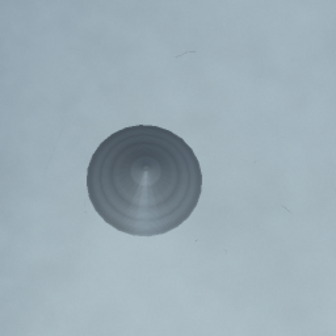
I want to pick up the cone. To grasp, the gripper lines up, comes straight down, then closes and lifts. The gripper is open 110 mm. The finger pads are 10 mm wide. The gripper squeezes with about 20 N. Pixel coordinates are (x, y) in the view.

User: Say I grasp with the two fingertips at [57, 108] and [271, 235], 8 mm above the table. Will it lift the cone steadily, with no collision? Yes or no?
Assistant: No
